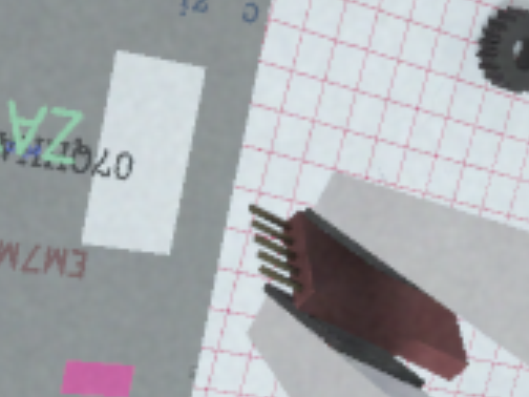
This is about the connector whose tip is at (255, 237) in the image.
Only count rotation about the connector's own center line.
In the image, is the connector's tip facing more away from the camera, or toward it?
Toward
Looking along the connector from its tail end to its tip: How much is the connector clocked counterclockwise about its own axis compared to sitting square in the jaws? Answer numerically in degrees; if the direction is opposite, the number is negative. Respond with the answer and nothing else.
29.4
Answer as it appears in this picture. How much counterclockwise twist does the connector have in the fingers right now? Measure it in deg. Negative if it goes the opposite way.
-29.4
